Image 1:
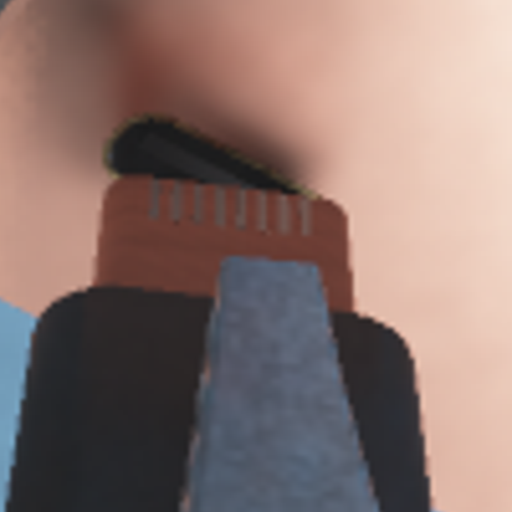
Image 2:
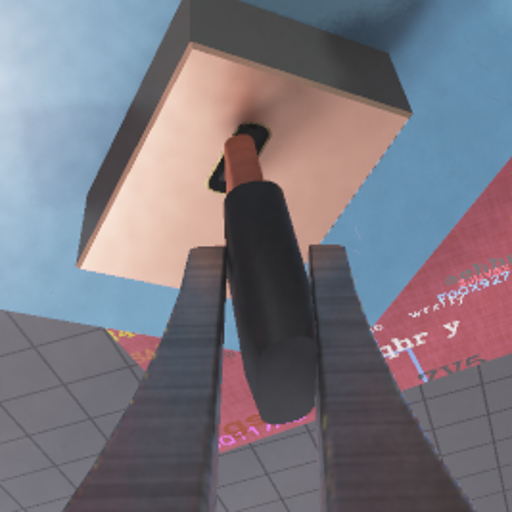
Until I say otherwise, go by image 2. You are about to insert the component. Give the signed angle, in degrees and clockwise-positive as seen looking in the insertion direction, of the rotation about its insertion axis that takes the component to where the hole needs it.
+26°
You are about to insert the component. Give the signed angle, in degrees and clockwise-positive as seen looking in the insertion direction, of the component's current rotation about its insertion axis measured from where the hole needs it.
-26°
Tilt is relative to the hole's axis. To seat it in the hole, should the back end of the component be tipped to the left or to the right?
left
